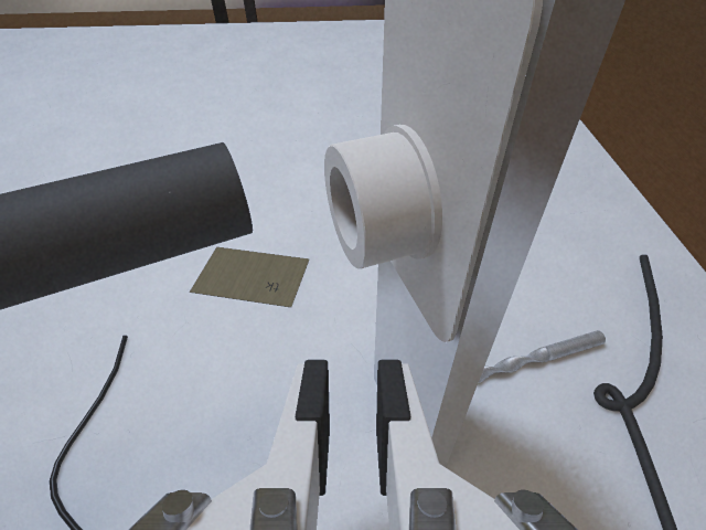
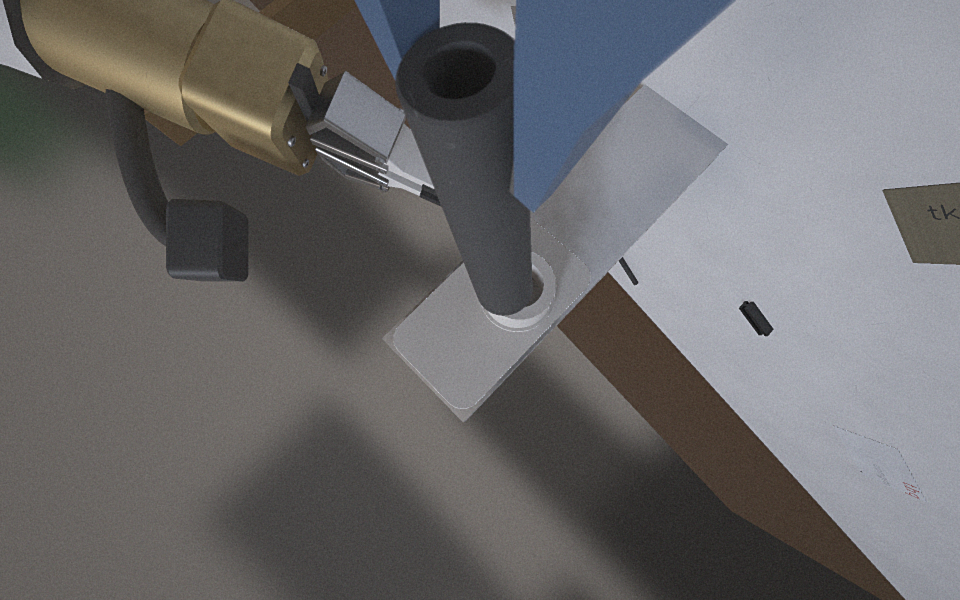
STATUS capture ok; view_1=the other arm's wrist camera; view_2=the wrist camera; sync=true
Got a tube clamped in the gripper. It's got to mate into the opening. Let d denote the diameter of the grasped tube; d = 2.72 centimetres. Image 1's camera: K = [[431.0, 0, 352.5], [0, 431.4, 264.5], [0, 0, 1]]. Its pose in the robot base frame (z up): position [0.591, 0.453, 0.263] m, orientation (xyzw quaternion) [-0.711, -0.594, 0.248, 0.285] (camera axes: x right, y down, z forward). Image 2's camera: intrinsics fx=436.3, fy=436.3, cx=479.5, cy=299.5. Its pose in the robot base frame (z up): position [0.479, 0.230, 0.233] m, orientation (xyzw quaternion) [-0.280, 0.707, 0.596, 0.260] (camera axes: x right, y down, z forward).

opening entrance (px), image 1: (342, 208)
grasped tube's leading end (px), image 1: (237, 189)
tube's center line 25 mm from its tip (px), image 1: (148, 212)
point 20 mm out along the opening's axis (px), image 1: (283, 222)
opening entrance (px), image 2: (518, 283)
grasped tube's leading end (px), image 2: (504, 288)
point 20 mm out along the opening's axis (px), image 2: (520, 272)
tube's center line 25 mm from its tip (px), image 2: (500, 268)
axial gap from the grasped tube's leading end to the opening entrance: 32 mm
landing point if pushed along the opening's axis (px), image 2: (503, 304)
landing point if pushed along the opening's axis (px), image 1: (339, 167)
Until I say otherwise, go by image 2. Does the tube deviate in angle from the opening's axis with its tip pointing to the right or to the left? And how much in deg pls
5.3° right
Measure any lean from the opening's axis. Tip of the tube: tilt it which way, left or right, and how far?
5.3° to the left
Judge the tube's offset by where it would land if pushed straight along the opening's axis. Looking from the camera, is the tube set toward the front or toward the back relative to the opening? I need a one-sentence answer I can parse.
It is set toward the front.
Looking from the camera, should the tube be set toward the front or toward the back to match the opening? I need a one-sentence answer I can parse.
It should be set toward the back.
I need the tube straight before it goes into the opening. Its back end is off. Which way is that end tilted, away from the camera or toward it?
Away from the camera.
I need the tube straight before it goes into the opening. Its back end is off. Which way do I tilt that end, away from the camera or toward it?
Toward the camera.
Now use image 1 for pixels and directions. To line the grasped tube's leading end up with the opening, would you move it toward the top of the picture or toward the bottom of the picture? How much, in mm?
13 mm down
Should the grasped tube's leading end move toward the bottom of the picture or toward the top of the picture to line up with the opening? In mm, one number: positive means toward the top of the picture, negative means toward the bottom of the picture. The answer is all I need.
-13
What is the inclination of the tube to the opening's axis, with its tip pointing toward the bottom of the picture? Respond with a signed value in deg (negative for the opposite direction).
-3.3
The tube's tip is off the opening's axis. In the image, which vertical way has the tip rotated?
Up
